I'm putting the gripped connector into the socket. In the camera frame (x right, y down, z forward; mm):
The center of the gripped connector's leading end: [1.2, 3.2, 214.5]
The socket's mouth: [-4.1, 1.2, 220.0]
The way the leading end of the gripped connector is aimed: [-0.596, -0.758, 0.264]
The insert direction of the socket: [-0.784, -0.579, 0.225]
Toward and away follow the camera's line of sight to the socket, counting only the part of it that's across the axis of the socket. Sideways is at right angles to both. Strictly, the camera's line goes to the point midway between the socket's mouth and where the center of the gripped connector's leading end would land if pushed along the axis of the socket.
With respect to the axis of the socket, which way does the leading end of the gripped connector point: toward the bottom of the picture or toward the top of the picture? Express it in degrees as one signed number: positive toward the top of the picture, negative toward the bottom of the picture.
14.9
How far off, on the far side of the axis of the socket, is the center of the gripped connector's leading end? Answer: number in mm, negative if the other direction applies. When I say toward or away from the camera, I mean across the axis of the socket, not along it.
-4.1
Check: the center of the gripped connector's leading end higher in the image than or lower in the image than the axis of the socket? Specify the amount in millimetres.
higher, 1.6 mm
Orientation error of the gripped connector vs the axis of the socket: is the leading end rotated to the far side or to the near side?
far side
